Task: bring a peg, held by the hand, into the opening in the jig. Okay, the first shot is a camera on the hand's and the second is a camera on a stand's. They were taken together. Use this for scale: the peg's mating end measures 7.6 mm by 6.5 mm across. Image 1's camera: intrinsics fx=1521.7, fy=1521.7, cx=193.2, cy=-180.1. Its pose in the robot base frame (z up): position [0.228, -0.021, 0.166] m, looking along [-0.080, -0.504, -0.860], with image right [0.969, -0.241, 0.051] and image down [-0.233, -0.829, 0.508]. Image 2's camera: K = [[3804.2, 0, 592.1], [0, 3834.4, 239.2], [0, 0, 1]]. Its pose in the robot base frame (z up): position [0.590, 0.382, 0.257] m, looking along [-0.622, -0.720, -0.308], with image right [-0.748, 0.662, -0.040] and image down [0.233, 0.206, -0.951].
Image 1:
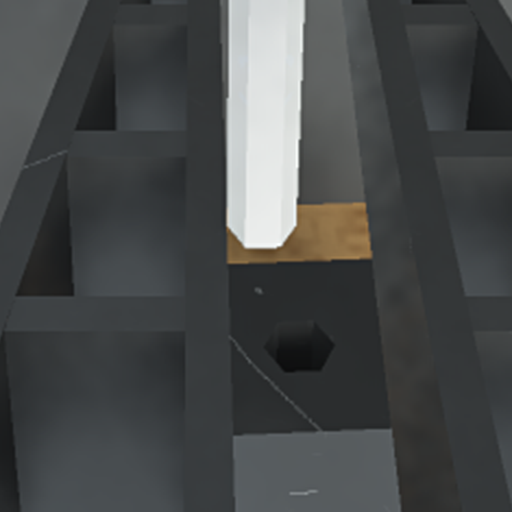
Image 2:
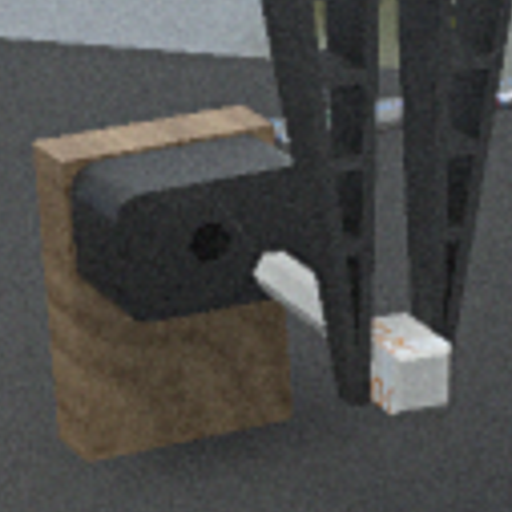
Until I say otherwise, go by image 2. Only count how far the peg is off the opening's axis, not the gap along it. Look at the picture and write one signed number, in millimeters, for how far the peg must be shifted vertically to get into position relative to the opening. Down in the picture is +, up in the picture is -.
-0.9 mm
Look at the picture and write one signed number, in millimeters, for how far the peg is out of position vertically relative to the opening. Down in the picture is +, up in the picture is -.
+0.9 mm
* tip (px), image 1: [261, 225]
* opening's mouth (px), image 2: [210, 243]
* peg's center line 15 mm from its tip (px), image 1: [263, 118]
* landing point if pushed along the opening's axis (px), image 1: [258, 339]
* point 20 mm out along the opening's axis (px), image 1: [305, 220]
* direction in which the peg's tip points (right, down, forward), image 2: [-0.47, -0.28, 0.84]
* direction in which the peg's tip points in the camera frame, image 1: [0.00, 0.88, 0.48]
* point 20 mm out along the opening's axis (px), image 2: [252, 272]
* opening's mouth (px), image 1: [299, 346]
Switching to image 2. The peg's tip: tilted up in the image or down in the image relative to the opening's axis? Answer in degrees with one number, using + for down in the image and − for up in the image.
-2
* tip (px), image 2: [273, 271]
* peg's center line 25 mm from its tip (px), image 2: [330, 313]
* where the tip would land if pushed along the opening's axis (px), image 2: [234, 244]
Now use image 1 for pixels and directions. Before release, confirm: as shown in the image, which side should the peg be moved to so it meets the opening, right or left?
Right
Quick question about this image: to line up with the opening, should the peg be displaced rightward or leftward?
It should be displaced rightward.
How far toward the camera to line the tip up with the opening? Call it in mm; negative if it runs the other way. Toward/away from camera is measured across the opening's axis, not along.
0.5
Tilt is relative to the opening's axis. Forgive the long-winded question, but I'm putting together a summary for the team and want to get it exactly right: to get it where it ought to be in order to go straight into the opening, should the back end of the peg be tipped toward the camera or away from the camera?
Toward
